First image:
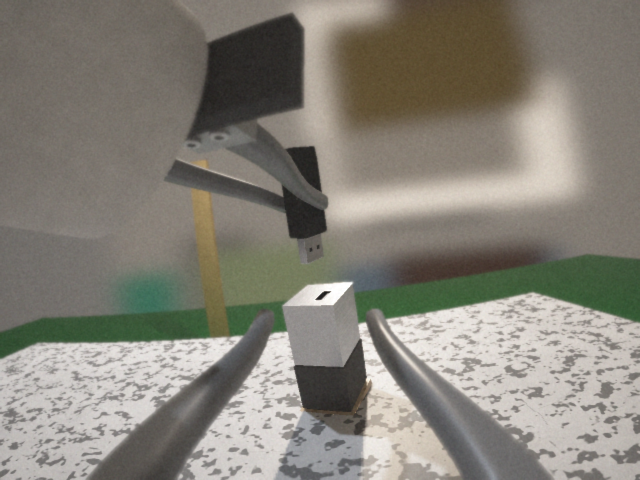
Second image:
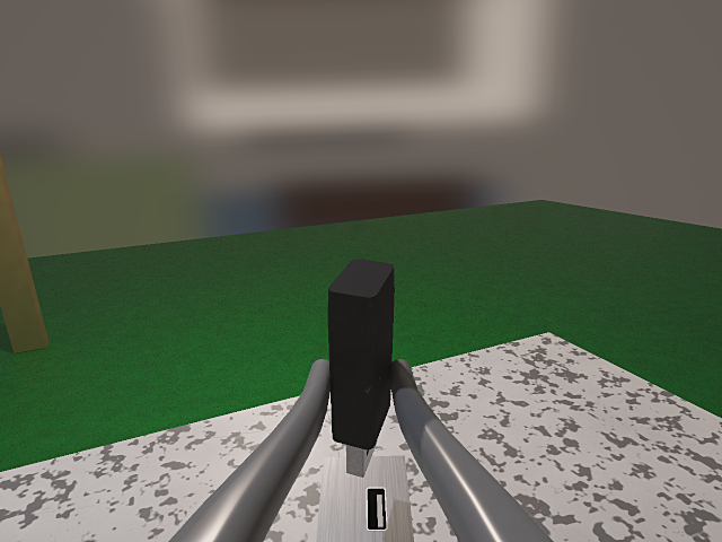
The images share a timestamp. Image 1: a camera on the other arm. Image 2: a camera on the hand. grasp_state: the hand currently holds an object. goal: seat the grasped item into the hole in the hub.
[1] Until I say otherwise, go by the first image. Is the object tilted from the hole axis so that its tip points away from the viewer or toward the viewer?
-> away
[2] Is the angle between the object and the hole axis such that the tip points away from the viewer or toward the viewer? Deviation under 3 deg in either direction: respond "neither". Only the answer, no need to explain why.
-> neither
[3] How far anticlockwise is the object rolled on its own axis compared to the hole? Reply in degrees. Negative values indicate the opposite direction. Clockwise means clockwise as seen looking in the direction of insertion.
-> -18
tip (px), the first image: (312, 260)
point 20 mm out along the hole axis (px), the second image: (374, 452)
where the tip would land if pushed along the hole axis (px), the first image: (318, 294)
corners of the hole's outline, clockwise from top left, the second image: (367, 488), (384, 488), (386, 529), (367, 529)
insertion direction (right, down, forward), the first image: [0.16, 0.97, 0.15]
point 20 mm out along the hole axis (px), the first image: (316, 253)
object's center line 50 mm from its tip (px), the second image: (362, 283)
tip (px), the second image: (362, 457)
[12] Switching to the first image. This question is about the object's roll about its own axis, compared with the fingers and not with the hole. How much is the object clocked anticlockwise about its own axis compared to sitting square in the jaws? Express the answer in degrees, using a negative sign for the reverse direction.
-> -18
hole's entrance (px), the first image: (323, 295)
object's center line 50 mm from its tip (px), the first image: (296, 151)
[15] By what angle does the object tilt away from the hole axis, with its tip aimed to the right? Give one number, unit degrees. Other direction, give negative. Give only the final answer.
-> -1
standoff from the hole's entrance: 16.8 mm
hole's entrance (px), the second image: (376, 508)
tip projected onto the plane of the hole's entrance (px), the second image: (364, 502)
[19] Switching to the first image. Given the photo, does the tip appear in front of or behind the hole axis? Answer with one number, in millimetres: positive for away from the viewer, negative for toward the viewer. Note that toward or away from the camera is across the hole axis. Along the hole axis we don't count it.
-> 2.8
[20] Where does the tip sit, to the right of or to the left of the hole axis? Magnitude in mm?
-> left, 2.3 mm
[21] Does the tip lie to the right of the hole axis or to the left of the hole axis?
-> left
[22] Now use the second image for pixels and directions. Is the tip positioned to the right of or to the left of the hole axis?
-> left
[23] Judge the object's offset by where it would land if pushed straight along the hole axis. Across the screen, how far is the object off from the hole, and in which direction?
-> 3.2 mm to the left
